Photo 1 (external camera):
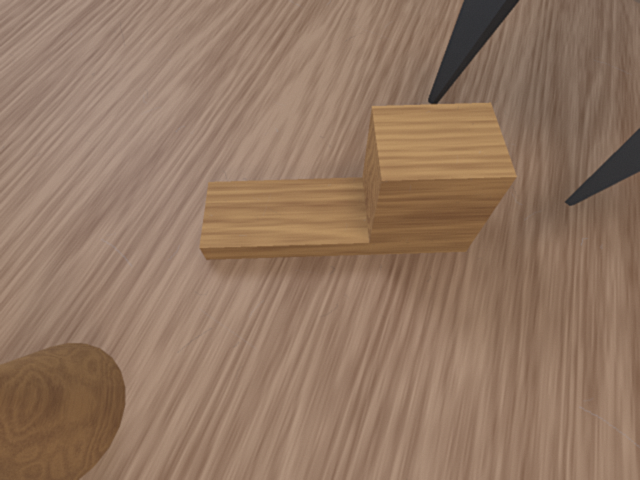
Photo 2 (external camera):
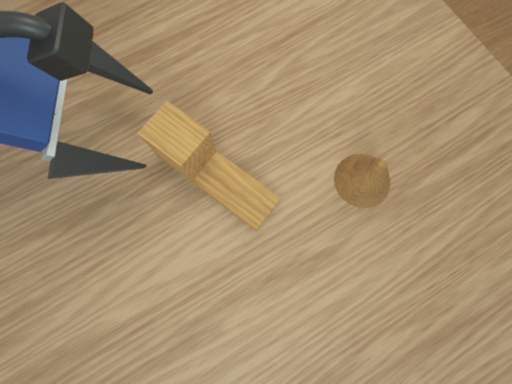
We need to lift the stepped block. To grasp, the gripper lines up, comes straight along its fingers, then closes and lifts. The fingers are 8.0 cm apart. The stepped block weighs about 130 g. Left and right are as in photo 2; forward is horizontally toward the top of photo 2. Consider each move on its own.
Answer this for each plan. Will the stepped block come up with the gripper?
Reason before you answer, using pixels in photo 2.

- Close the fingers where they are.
Open fingertips: (151, 93) and (145, 165)
Their height above the table: 4.9 cm
Way in: clear.
The fingers overlap it by 0.8 cm from their tips.
They meet a corner or a slope.
That's too steep for friction to hold.
Answer: No

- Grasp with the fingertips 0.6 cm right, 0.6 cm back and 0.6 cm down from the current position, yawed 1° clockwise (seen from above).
Open fingertips: (152, 173) and (159, 102)
Their height above the table: 4.3 cm
Way in: clear.
The fingers overlap it by 1.7 cm from their tips.
They meet a corner or a slope.
That's too steep for friction to hold.
Answer: No

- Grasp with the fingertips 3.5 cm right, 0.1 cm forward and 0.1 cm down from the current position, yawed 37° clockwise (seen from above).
Open fingertips: (157, 156) and (207, 100)
Their height above the table: 4.8 cm
Way in: clear.
The fingers overlap it by 2.9 cm from their tips.
Width at the pads: 4.5 cm
Once gripped, the pads press on it head-on.
Weight: about 130 g
Center of mass: (196, 157)
The pads can hold that.
Answer: Yes

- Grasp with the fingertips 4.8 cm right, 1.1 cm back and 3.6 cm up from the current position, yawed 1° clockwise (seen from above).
Open fingertips: (183, 163) and (190, 83)
Their height above the table: 8.5 cm
Way in: clear.
Between the pads: nothing. They close 2.3 cm to the side of it.
Answer: No

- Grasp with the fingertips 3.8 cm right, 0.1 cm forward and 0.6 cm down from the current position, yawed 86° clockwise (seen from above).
Open fingertips: (148, 132) and (224, 126)
Their height above the table: 4.3 cm
Way in: clear.
The fingers overlap it by 3.1 cm from their tips.
They meet a corner or a slope.
That's too steep for friction to hold.
Answer: No
